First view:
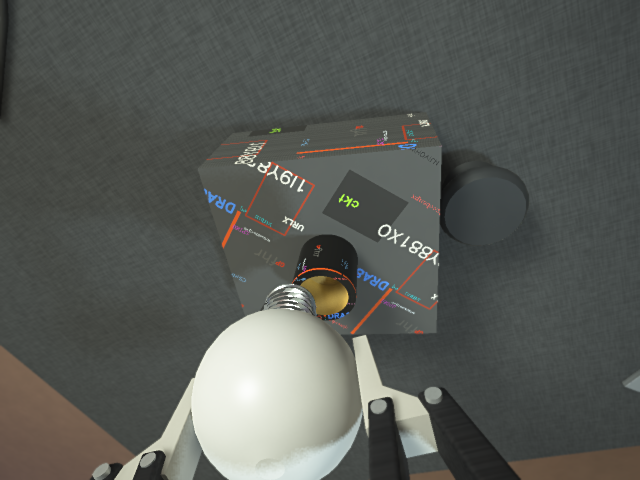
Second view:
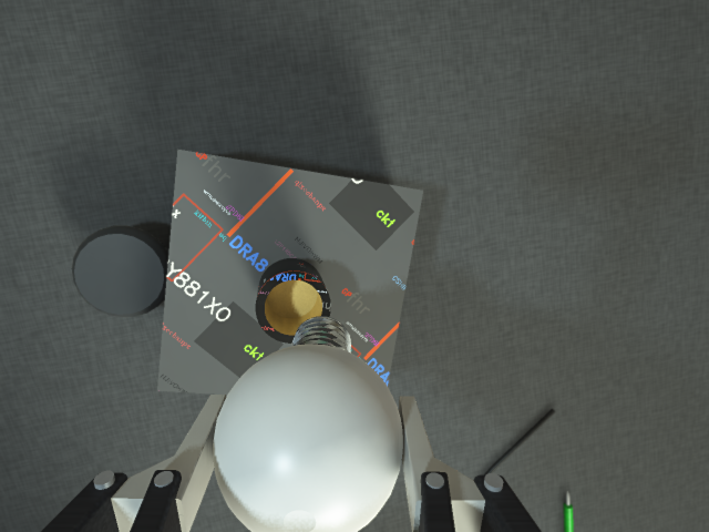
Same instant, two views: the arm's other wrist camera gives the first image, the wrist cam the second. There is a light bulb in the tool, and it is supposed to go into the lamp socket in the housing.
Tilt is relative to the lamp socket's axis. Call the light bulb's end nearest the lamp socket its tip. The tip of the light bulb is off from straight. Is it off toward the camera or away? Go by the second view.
toward

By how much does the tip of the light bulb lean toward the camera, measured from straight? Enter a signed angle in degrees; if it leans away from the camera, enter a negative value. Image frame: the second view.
8°

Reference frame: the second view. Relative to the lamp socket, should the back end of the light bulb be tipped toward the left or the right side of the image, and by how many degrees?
Toward the right side, 11 degrees

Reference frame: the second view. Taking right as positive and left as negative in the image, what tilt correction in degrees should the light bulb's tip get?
-11°

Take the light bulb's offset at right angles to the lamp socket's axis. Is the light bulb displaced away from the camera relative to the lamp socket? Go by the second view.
Yes

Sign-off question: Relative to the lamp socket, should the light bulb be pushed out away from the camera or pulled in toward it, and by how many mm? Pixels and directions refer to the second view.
In toward the camera, 12.6 mm

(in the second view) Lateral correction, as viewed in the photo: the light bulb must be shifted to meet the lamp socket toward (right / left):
Left

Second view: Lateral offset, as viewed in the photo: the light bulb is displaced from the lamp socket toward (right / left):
Right

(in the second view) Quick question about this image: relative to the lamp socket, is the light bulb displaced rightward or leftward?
It's displaced rightward.
